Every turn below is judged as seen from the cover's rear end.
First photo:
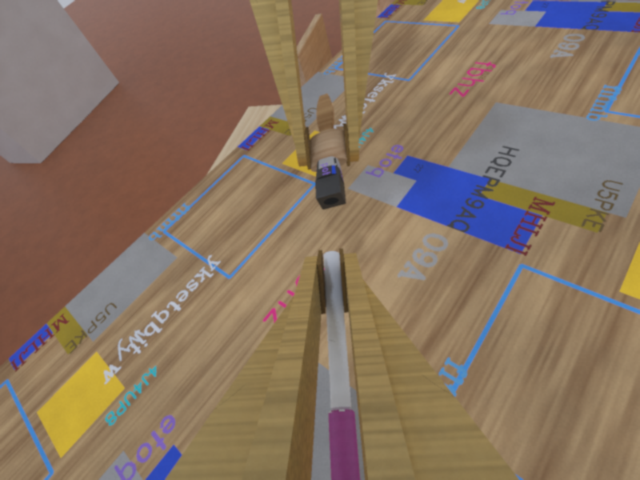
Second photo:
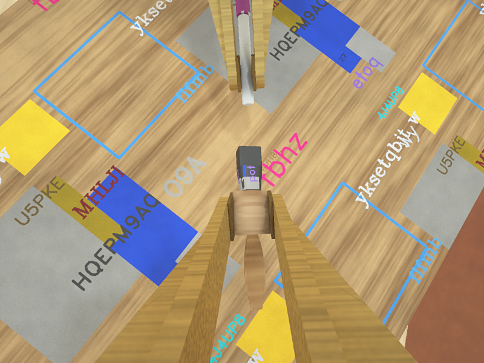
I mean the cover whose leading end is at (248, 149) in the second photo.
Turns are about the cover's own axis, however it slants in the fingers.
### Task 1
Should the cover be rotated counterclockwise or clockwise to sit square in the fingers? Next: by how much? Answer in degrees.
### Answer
Counterclockwise, 15 degrees

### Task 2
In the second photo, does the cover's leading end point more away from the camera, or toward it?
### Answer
Away

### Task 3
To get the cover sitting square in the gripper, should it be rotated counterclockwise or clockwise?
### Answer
Counterclockwise
